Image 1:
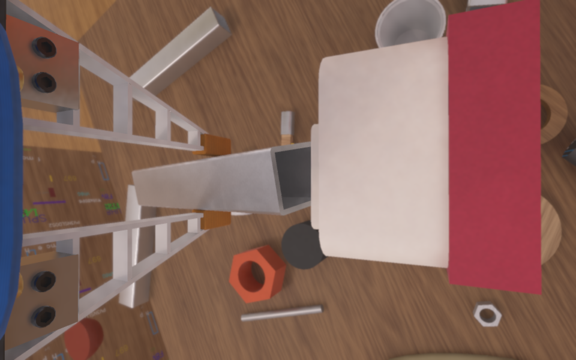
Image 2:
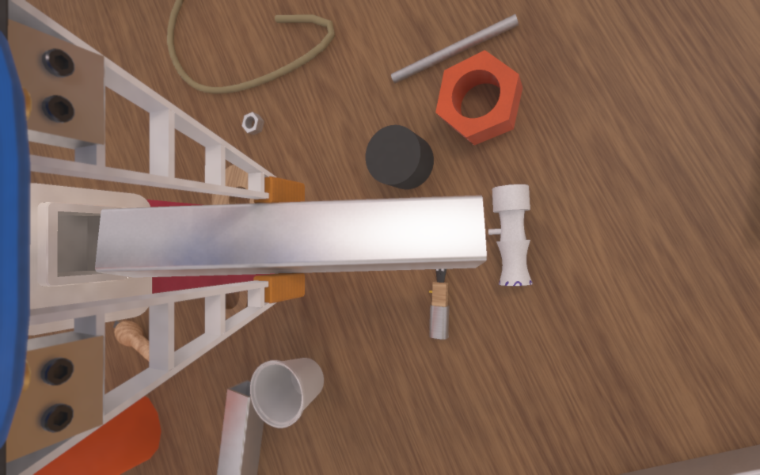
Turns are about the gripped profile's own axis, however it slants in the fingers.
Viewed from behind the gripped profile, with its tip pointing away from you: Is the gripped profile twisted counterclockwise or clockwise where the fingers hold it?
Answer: clockwise

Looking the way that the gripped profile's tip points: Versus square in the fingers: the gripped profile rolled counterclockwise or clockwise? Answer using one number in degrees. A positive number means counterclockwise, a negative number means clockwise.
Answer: -10

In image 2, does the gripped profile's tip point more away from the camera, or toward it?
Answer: away

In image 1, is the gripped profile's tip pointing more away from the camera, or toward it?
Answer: toward

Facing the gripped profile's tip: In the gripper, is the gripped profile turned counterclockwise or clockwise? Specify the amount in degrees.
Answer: 10 degrees counterclockwise
